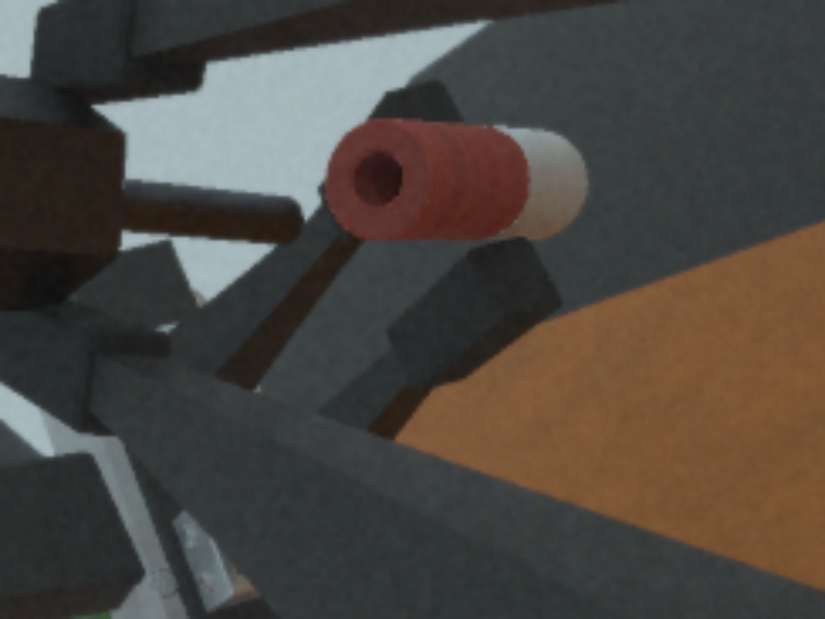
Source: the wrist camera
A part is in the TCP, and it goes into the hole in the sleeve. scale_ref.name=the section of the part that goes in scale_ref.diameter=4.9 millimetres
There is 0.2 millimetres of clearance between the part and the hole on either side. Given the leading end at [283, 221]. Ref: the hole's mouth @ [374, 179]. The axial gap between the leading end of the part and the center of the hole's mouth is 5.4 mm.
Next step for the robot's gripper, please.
Swing the part's back end 3.5° toward the bottom of the picture and 2.9° toward the viewer, pivoting on its leading end. Move the part 4.3 mm toward the top of the picture and 6.0 mm toward the viewer. Then guide it straight in.
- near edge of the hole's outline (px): [399, 179]
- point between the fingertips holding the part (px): [51, 200]
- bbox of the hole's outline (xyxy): [351, 152, 399, 206]
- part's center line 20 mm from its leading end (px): [129, 205]
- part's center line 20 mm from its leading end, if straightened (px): [136, 219]
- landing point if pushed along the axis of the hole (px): [319, 221]
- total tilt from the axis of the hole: 4.5°
